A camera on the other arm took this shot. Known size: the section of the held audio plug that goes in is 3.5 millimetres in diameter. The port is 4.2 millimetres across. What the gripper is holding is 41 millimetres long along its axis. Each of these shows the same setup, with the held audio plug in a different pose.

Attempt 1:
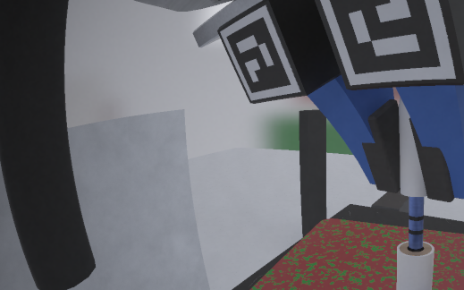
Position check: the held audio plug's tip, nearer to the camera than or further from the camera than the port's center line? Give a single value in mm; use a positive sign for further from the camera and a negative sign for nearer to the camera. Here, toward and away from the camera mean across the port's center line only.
0
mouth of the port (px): (415, 248)
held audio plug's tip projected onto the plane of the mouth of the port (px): (415, 248)

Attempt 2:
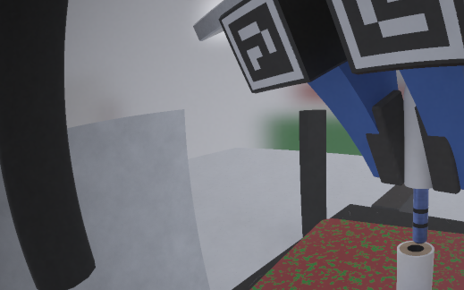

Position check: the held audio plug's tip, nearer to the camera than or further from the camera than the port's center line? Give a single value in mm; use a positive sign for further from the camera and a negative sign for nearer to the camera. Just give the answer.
-1
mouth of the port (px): (415, 248)
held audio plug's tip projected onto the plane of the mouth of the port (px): (419, 250)

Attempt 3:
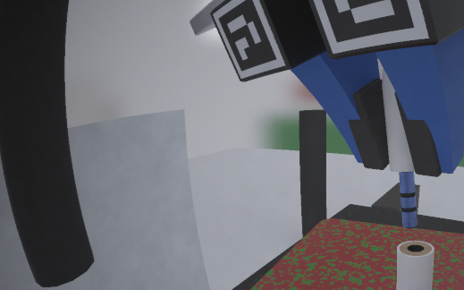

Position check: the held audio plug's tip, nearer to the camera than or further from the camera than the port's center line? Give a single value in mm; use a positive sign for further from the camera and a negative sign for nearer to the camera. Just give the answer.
1
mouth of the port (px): (415, 248)
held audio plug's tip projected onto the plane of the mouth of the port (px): (409, 246)

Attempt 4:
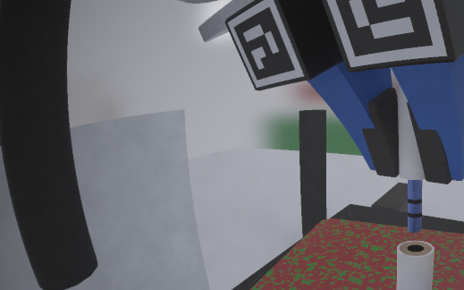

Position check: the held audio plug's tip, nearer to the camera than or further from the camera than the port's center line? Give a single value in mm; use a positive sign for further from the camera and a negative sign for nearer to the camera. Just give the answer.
3
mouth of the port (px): (415, 248)
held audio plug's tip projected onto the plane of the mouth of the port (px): (414, 242)

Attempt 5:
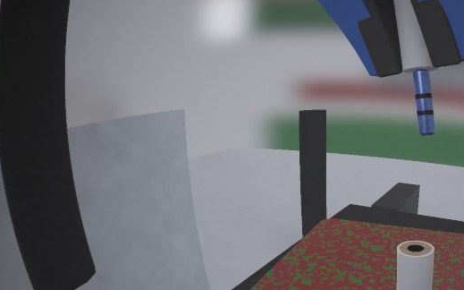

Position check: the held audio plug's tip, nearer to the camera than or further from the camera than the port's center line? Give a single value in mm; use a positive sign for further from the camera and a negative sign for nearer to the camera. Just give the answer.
-2
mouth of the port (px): (415, 248)
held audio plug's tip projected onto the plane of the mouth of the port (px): (425, 252)

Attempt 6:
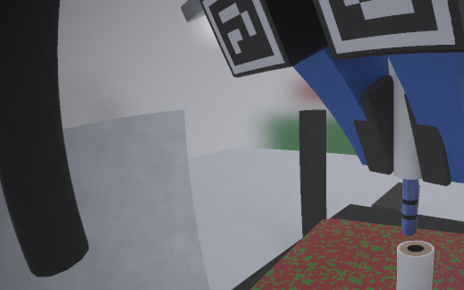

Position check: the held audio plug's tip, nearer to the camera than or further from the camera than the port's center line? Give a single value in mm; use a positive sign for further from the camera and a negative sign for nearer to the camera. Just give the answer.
-3
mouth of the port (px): (415, 248)
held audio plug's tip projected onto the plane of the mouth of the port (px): (408, 253)

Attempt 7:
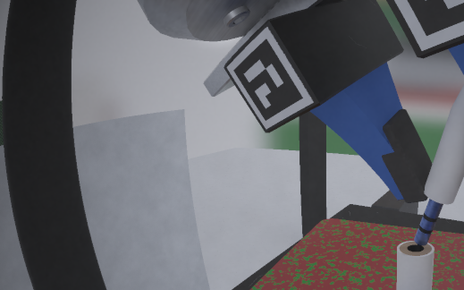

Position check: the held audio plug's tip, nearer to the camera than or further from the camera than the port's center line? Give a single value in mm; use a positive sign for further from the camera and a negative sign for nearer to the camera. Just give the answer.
2
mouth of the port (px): (415, 248)
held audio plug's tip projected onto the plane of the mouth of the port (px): (420, 244)

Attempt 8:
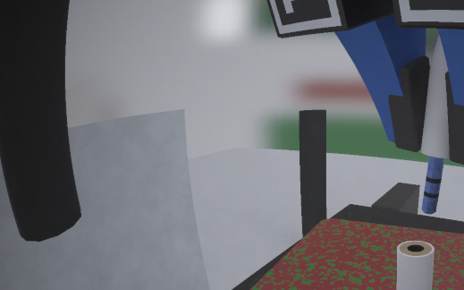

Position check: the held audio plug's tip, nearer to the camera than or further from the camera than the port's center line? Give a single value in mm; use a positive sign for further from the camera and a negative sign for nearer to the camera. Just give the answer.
1
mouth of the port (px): (415, 248)
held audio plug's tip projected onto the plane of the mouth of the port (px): (427, 247)
